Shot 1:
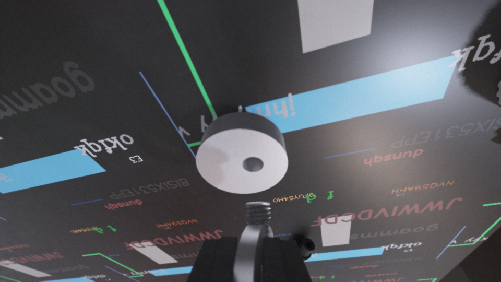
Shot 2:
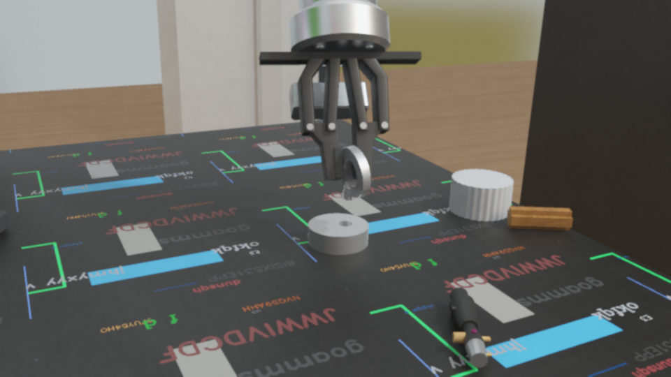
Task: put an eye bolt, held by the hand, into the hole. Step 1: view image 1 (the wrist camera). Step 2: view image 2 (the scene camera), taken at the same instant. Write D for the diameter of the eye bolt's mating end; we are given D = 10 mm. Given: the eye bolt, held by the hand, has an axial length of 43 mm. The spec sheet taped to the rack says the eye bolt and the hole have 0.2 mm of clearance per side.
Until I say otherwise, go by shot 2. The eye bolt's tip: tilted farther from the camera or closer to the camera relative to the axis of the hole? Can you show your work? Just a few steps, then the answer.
If it were straight, the eye bolt would be seen about 70° from end-on
It's seen about 43° from end-on
Its rear end leans 70 - 43 = 27° closer to the camera, so its tip points farther from the camera
Answer: farther
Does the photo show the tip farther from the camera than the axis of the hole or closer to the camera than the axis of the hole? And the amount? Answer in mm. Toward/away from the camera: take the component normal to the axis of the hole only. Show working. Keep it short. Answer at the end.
Shot 2: tip at (348, 196), hole at (345, 223)
Shot 1: tip at (257, 203), hole at (252, 164)
Let g be the gap along the axis, d the offset away from shot 2's camera, and s the offset to the right in shot 2
s ≈ 1.9 mm
In shot 2 it looks 19.4 mm out along the axis: 0.92 g + 0.38 d = 19.4
In shot 1 it looks 14.9 mm out along the axis: 0.72 g - 0.68 d + 0.15 s = 14.9
Solving: g = 20.8 mm, d = 0.6 mm
Answer: farther, 0.6 mm
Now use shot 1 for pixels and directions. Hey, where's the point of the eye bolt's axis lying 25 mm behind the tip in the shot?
(259, 279)
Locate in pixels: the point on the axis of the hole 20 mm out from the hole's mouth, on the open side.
(252, 201)
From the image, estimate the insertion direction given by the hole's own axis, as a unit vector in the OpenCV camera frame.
[0.00, -0.64, 0.77]
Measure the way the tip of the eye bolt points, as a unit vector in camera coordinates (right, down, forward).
[-0.02, -0.92, 0.38]
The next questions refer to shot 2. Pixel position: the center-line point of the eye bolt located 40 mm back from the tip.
(357, 156)
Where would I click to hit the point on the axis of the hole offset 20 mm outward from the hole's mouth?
(345, 197)
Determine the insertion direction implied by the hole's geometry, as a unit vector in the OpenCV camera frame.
[-0.02, 0.94, 0.33]
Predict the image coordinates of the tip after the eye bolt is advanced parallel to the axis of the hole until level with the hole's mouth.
(347, 223)
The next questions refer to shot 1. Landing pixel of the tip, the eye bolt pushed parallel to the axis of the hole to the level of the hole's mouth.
(257, 164)
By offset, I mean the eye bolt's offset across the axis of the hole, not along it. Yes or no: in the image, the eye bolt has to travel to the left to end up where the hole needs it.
Yes
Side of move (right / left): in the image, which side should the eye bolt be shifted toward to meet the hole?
Left
